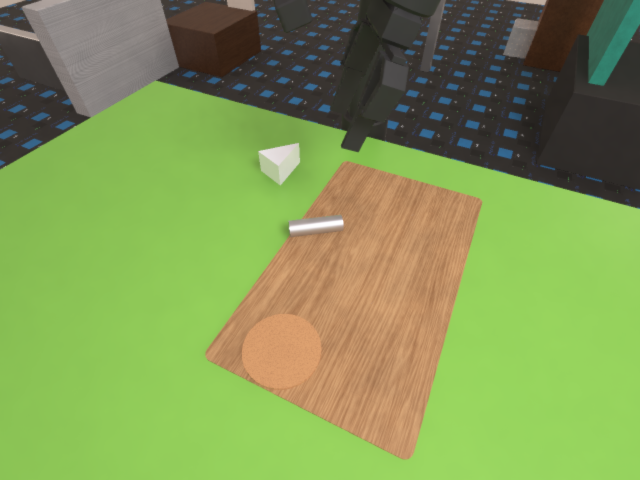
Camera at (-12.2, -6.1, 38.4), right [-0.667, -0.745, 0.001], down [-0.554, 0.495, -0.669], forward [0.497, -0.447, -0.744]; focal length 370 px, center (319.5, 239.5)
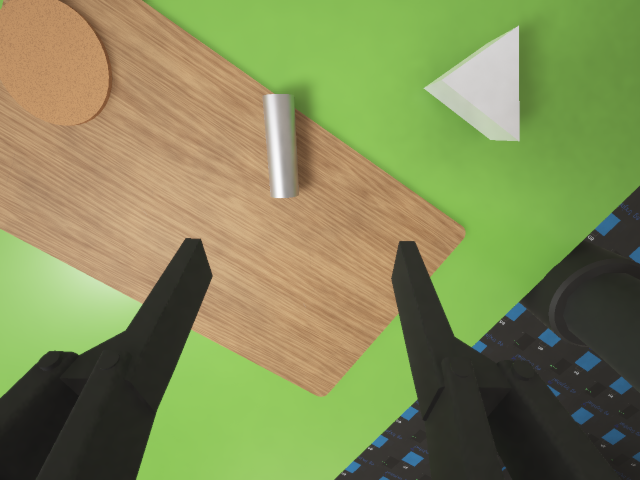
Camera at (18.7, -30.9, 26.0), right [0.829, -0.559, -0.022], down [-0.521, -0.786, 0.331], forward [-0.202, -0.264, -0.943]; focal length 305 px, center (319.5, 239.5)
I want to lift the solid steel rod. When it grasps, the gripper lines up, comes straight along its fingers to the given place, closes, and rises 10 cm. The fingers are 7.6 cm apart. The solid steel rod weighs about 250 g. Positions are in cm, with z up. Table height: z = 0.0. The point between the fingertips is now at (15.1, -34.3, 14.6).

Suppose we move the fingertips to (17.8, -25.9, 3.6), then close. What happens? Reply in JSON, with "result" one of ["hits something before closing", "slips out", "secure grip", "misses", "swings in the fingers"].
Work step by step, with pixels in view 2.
Open fingertips: (215, 72) and (331, 72)
Their height above the table: 3.6 cm
Way in: clear.
Between the pads: nothing. They close 2.8 cm to the side of it.
Answer: {"result": "misses"}
